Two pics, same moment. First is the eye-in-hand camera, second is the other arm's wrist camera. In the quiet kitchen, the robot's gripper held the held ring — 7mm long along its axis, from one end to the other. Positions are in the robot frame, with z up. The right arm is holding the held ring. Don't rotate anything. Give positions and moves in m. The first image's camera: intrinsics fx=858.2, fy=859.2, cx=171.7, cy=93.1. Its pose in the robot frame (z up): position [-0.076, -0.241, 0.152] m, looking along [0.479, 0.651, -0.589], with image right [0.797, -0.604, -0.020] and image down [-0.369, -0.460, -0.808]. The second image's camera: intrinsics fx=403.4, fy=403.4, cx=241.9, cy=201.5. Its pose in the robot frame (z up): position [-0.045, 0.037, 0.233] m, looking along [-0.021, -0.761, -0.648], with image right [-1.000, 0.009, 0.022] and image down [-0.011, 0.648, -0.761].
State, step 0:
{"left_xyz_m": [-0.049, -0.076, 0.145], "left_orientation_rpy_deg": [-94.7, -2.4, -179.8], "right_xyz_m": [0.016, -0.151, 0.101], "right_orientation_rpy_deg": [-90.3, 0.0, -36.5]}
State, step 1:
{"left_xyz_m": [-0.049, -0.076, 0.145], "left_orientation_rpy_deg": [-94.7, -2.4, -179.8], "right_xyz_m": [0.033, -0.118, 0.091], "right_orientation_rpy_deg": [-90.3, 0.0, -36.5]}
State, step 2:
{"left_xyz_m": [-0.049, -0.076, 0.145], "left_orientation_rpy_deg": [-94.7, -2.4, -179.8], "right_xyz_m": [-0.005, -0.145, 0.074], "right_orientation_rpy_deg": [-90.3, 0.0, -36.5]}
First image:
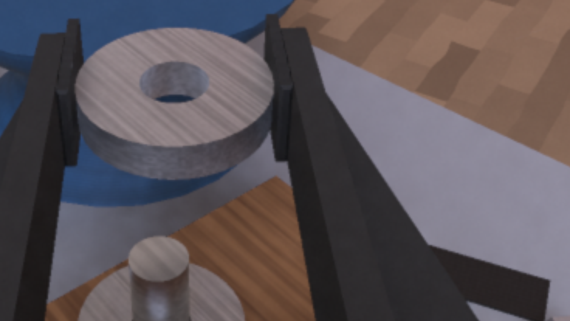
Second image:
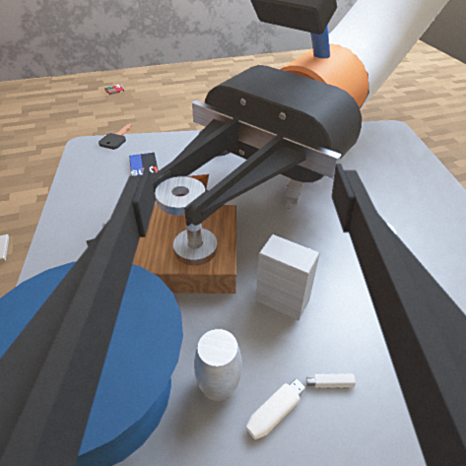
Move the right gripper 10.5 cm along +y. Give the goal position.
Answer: [-0.005, -0.040, 0.074]

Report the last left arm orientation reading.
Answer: [-94.7, -2.4, -179.8]
